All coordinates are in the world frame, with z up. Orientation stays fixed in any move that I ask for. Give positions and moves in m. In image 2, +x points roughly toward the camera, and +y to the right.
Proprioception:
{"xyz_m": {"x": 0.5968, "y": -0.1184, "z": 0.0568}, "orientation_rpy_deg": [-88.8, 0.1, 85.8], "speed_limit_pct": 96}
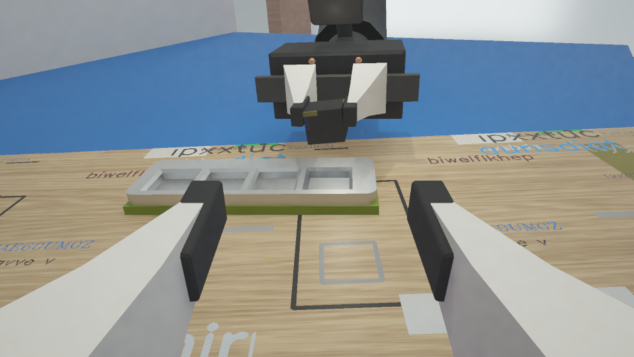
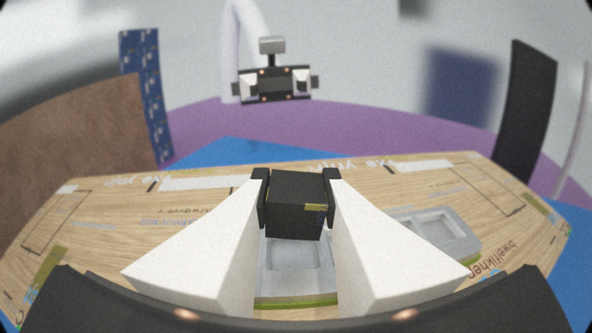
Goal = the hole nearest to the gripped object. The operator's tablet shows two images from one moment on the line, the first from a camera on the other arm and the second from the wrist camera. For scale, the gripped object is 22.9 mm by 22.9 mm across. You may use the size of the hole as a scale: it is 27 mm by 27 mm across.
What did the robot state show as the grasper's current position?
{"x": 0.5968, "y": -0.1184, "z": 0.0568}
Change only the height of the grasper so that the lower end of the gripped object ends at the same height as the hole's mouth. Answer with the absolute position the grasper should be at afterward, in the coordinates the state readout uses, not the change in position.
{"x": 0.5968, "y": -0.1184, "z": 0.0310}
